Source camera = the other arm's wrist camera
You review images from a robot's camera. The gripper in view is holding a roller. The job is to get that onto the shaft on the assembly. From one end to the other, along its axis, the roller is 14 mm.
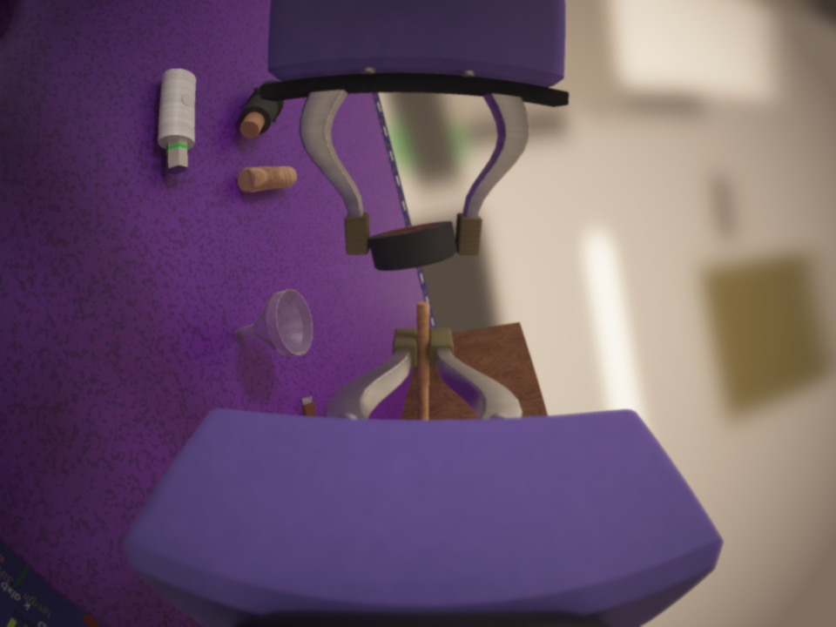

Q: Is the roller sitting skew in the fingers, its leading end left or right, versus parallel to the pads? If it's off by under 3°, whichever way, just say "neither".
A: right
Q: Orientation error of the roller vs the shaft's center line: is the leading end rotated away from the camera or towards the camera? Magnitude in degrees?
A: away, 1.3°
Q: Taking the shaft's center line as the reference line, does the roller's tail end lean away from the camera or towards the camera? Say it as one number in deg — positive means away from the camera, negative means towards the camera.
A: -1.3
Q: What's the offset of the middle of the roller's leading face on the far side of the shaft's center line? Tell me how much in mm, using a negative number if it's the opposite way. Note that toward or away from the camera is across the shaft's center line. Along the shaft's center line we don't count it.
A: 20
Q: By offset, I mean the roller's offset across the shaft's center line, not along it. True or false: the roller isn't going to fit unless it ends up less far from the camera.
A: True
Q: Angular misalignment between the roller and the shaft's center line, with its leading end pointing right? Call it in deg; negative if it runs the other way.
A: 10.7
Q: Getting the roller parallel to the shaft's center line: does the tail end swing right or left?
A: right
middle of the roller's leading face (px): (415, 259)
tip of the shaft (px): (422, 303)
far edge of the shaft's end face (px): (422, 301)
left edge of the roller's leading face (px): (375, 268)
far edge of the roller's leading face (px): (416, 253)
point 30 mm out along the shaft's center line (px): (422, 224)
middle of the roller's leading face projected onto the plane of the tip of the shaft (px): (416, 291)
